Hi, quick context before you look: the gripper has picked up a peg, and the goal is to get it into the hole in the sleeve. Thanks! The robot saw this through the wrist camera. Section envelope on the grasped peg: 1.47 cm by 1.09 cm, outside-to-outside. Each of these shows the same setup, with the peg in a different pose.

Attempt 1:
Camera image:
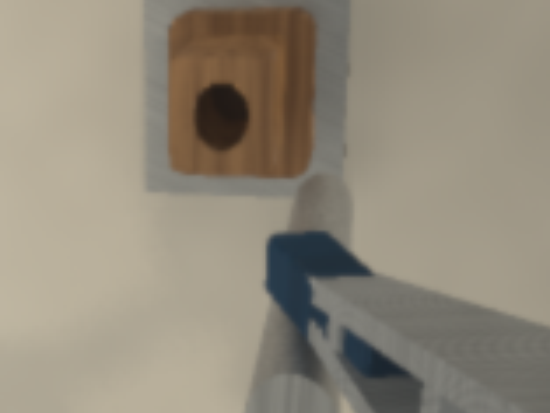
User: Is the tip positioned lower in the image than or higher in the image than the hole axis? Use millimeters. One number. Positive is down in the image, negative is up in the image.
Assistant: 10.0
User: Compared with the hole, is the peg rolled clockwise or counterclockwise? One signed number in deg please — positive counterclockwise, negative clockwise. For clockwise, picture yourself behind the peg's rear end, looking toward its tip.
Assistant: -1.4
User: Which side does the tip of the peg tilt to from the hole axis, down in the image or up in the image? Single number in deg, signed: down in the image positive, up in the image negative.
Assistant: 0.0
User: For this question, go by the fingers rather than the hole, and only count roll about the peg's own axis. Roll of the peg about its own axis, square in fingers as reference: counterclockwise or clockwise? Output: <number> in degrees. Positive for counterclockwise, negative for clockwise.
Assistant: 0.0

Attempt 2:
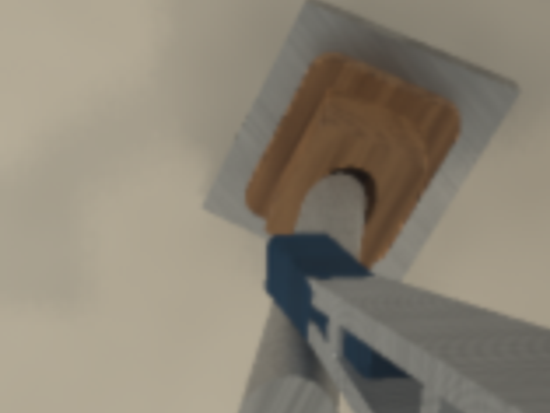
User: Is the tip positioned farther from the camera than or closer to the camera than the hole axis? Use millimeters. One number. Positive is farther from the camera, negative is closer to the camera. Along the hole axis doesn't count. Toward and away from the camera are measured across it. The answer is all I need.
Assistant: -1.5
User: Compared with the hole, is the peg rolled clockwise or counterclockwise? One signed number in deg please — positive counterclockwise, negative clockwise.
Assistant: 3.3
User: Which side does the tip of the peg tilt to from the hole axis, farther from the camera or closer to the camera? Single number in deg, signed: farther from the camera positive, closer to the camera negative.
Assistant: 2.3
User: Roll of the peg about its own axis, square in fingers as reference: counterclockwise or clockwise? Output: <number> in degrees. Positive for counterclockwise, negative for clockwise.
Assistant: -20.0

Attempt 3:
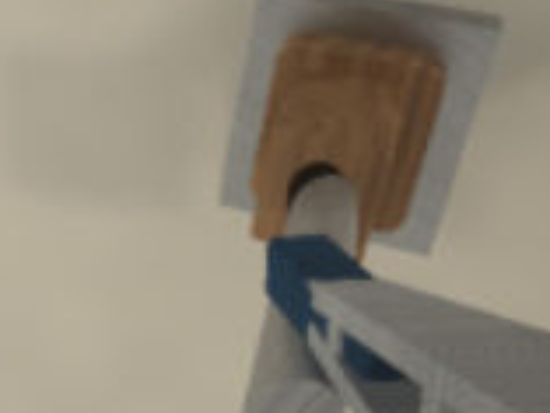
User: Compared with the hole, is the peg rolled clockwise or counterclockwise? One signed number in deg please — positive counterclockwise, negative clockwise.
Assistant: -22.5
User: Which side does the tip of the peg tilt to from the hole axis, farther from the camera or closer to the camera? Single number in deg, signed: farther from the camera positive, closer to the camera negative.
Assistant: 12.2
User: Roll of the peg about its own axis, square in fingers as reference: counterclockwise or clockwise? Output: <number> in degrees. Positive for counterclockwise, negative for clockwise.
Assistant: -31.9

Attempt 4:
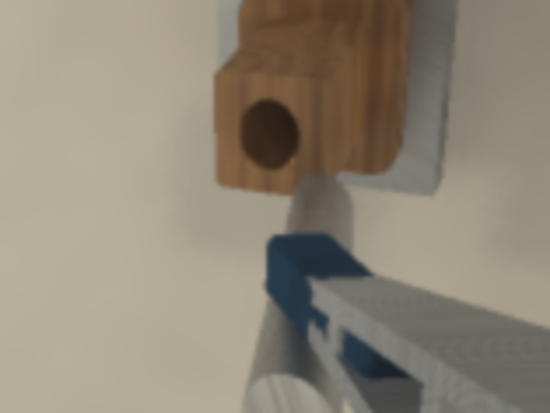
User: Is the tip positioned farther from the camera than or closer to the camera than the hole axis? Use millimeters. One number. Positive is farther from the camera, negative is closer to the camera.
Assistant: 4.4
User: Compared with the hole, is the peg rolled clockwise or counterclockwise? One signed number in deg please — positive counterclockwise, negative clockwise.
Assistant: 19.6
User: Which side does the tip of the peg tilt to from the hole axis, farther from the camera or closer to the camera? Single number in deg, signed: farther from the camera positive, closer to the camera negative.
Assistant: 16.1
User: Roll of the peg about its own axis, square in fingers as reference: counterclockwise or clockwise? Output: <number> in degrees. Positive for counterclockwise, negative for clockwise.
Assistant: 19.6
